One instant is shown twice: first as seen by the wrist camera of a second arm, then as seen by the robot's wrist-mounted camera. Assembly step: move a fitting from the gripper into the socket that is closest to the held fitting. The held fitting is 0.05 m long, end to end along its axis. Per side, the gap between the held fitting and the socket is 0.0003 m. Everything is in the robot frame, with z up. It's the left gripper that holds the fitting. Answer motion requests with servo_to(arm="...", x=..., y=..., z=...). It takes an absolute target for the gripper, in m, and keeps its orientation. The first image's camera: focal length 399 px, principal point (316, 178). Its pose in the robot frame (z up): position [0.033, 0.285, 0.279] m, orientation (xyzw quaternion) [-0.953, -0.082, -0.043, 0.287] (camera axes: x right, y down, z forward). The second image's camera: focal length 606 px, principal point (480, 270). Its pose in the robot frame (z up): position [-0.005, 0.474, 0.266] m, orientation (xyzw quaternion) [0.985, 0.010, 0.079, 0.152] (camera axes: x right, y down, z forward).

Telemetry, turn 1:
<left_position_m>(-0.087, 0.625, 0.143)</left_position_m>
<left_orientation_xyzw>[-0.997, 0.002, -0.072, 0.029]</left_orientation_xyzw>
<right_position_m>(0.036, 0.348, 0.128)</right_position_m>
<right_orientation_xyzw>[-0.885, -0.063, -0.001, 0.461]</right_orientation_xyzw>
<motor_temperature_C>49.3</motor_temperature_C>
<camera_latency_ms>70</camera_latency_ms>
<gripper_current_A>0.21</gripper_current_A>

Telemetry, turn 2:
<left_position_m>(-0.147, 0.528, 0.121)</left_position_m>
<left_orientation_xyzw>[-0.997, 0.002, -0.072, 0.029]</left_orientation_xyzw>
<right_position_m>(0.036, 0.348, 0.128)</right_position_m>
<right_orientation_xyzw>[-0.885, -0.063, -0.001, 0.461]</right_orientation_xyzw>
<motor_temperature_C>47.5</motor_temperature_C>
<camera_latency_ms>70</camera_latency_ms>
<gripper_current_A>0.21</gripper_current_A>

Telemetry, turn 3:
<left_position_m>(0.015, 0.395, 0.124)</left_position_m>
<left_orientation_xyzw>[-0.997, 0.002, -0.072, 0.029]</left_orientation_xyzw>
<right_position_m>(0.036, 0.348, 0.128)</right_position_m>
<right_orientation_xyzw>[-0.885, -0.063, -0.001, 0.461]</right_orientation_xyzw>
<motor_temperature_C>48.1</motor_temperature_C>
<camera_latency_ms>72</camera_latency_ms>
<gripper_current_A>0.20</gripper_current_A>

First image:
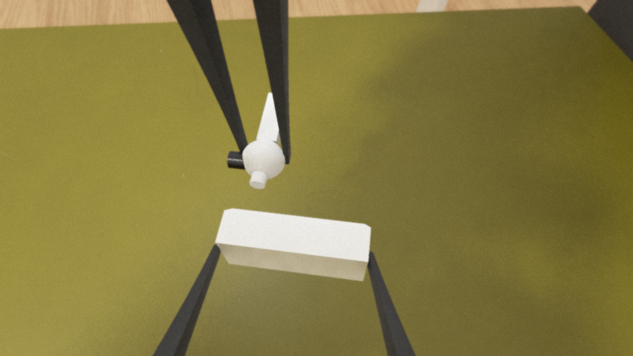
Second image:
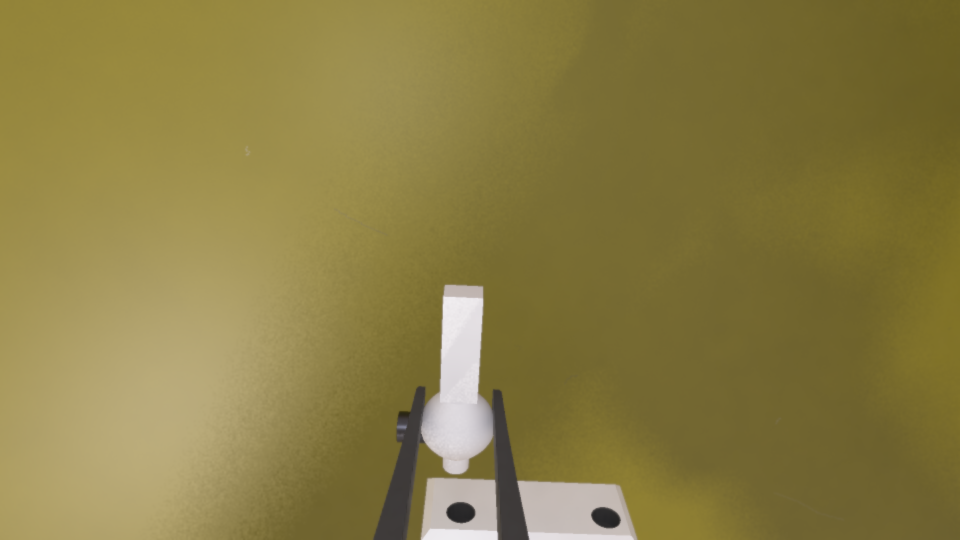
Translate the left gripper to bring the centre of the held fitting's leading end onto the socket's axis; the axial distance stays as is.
servo_to(arm="left", x=0.017, y=0.395, z=0.124)
